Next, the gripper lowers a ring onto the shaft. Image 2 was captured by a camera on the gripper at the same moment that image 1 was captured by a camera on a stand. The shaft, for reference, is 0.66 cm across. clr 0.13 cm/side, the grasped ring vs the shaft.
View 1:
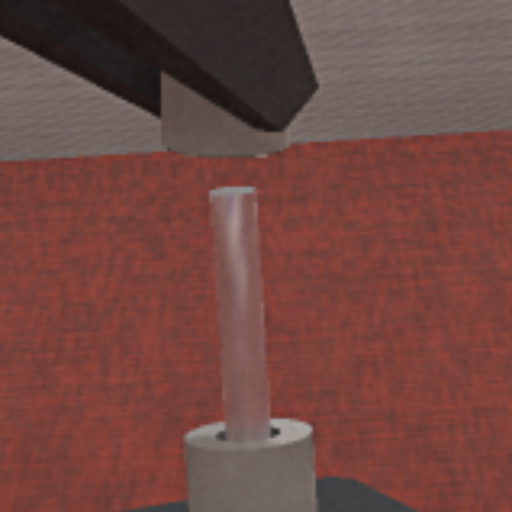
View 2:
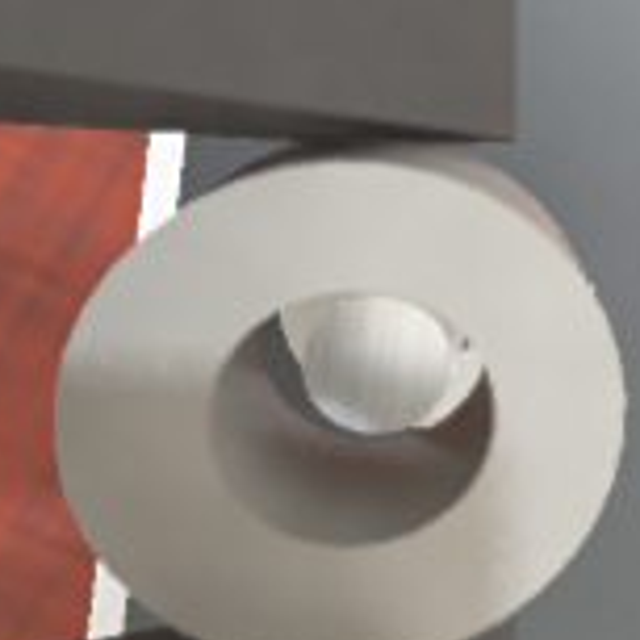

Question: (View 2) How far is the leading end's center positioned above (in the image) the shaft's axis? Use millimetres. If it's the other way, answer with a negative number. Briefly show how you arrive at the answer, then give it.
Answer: Leading end at (376, 338), shaft at (378, 365)
Gap along the axis ≈ 6.3 mm
Pushed straight on, it lands at (388, 322)
Its miss has a component of 42.7 px up in the image
Scale that way ≈ 20.57 px/mm
Offset = 42.7 / 20.57 = 2.1 mm
Final answer: 2.1

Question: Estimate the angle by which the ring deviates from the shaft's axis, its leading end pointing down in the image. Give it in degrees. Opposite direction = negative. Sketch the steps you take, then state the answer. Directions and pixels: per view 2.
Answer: Leading end at (376, 338)
10 mm back along its center line: (365, 383)
If it were straight, that would be at (352, 369)
The difference has a component of 15.3 px down in the image
At about 25.46 px/mm, that's 15.3 / 25.46 = 0.6 mm
Its back end leans asin(0.6 / 10) = 3° that way, so its leading end points up in the image
Final answer: -3

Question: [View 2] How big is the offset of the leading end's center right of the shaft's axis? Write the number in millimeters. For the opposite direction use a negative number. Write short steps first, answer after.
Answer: Leading end at (376, 338), shaft at (378, 365)
Gap along the axis ≈ 6.3 mm
Pushed straight on, it lands at (388, 322)
Its miss has a component of 12.1 px right
Scale that way ≈ 22.64 px/mm
Offset = 12.1 / 22.64 = 0.5 mm
Final answer: 0.5

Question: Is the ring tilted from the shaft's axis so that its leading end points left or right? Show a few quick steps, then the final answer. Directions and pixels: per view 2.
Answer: Leading end at (376, 338)
10 mm back along its center line: (365, 383)
If it were straight, that would be at (352, 369)
The difference has a component of 11.8 px right
At about 28.21 px/mm, that's 11.8 / 28.21 = 0.4 mm
Its back end leans asin(0.4 / 10) = 2° that way, so its leading end points left
Final answer: left
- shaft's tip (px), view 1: (232, 190)
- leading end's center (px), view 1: (225, 145)
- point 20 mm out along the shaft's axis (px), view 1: (223, 52)
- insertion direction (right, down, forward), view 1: [0.05, 0.99, 0.15]
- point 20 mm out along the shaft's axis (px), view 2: (327, 440)
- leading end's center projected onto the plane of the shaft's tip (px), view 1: (228, 188)
